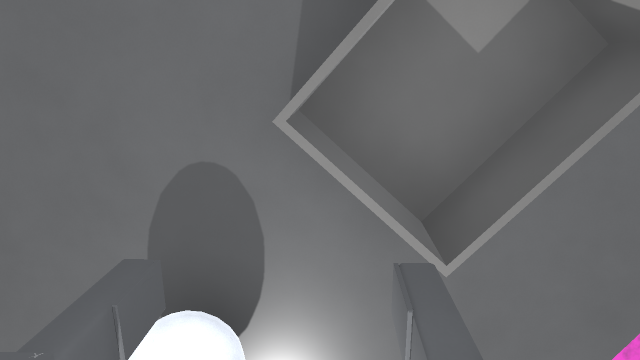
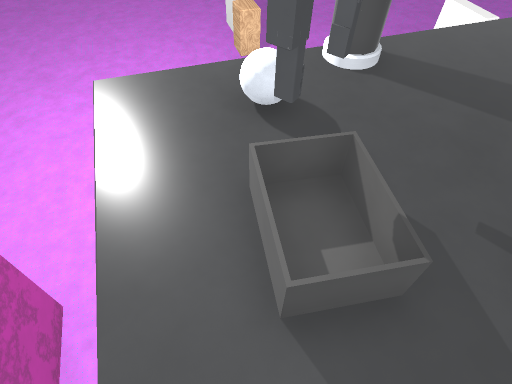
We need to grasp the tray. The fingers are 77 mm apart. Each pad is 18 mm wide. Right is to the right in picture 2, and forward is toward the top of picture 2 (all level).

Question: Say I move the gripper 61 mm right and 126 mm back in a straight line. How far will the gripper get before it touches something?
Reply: All the way
